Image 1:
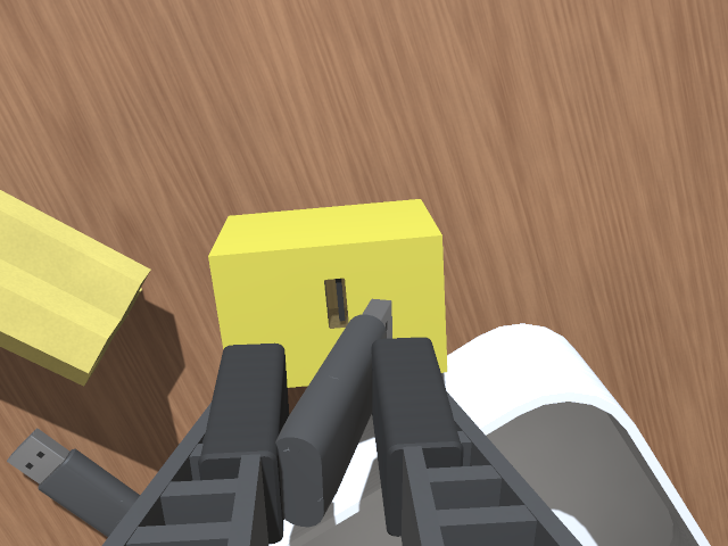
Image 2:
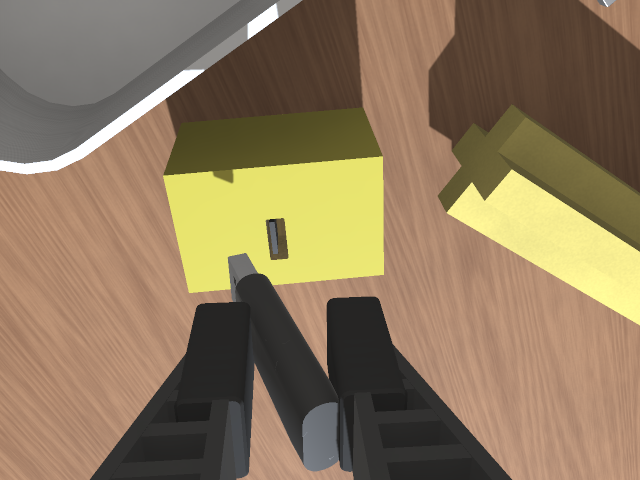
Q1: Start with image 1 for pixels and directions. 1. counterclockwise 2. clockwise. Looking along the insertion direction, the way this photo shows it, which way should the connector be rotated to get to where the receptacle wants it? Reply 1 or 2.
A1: 1
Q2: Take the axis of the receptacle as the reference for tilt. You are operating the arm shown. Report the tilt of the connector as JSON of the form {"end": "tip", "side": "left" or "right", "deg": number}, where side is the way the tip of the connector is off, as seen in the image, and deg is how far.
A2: {"end": "tip", "side": "right", "deg": 18}
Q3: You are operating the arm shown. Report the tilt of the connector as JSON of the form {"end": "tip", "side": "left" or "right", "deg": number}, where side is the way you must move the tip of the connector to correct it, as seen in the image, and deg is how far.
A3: {"end": "tip", "side": "left", "deg": 18}
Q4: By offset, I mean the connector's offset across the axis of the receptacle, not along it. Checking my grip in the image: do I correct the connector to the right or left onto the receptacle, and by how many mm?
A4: Left, 9.2 mm
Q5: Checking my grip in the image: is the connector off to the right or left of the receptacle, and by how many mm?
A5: Right, 9.2 mm
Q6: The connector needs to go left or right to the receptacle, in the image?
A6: Left
